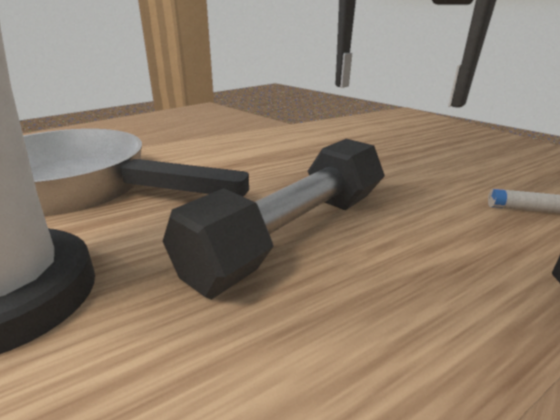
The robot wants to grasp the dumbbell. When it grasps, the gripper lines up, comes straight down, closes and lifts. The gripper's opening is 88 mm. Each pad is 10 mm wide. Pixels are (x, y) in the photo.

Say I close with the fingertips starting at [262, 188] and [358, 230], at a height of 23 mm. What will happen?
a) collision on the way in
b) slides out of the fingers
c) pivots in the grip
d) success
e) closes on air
d
